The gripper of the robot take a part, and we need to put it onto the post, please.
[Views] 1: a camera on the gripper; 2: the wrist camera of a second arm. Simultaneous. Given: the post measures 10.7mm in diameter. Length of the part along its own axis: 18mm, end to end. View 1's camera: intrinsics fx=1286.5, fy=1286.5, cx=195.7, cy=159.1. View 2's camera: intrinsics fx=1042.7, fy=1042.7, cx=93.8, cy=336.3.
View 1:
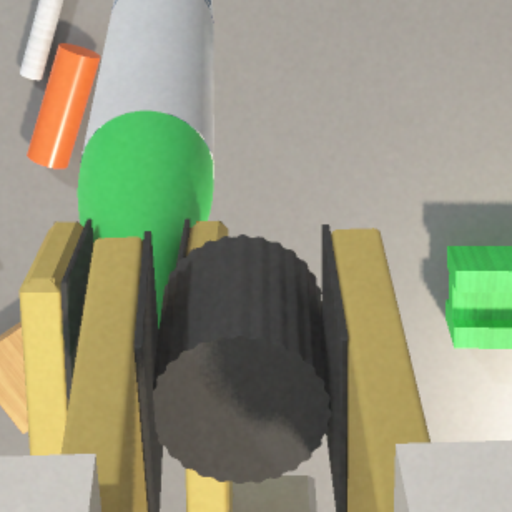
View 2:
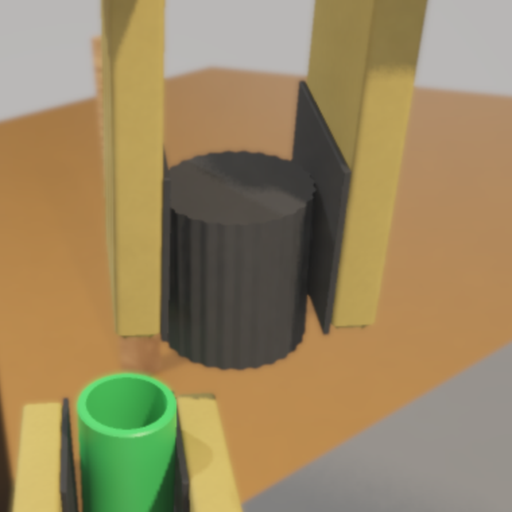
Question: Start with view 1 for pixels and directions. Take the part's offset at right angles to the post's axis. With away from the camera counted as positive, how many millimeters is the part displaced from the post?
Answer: -11.7 mm

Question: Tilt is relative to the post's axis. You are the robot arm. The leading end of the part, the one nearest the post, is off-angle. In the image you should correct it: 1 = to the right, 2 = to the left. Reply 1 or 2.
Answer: 2

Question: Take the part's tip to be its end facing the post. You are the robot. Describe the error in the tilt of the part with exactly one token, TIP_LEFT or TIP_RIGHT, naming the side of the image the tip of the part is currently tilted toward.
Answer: TIP_RIGHT

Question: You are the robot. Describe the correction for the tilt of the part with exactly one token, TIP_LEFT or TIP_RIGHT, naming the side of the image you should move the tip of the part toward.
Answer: TIP_LEFT

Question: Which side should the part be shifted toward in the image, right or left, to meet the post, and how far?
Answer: Left, 11.9 mm

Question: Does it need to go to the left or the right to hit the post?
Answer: left

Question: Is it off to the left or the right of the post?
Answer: right
